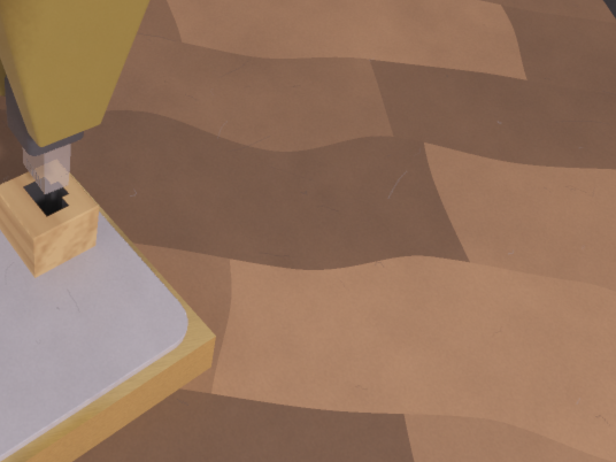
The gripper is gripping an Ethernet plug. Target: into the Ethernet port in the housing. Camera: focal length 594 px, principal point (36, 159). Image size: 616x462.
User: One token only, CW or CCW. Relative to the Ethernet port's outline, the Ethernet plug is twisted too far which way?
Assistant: CW
